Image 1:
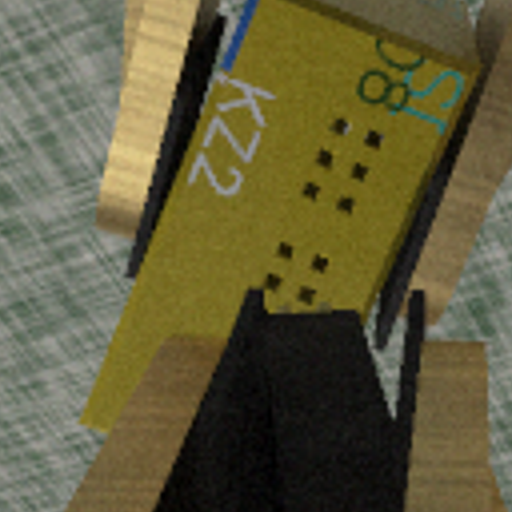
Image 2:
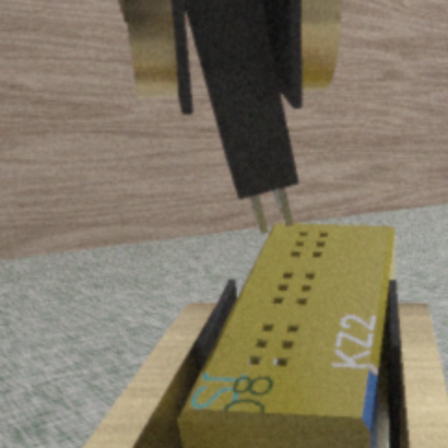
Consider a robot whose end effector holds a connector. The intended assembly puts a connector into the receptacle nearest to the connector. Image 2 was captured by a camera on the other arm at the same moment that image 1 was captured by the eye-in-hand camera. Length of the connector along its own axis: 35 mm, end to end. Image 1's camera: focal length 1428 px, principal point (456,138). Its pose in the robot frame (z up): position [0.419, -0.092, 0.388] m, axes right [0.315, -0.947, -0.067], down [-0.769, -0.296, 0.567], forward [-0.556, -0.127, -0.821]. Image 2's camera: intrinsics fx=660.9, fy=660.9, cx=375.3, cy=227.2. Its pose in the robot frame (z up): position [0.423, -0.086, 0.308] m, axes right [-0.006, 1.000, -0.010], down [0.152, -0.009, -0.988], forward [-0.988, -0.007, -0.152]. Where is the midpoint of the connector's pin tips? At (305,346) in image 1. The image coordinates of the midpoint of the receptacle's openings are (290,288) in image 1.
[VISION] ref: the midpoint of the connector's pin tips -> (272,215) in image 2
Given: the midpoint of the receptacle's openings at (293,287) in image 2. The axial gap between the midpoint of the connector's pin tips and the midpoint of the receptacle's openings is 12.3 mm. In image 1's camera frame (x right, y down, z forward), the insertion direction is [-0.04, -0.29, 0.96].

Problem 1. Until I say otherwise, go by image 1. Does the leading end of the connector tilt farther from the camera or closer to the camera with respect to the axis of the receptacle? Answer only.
Farther
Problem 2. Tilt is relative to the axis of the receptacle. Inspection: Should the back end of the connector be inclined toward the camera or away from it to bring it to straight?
The back end should be inclined 5° away from the camera.
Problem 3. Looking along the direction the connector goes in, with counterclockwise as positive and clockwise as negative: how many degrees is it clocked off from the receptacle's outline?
23°
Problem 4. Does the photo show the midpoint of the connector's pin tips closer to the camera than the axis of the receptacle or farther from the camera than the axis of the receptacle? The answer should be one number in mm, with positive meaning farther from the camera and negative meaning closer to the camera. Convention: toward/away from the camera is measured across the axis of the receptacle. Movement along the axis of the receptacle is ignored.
0.0
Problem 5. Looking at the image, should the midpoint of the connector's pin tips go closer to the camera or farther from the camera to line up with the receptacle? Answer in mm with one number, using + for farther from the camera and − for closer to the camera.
0.0
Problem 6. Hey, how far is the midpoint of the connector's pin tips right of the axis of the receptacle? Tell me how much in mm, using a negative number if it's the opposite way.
2.2
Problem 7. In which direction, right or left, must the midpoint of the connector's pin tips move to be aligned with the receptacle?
Left
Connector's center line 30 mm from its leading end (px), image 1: (335,504)
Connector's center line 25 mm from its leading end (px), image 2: (229,41)
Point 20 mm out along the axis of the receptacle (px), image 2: (283,163)
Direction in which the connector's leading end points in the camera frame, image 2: [0.12, 0.83, 0.55]
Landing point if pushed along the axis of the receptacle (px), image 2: (278,289)
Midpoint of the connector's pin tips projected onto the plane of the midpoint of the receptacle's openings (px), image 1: (313,292)
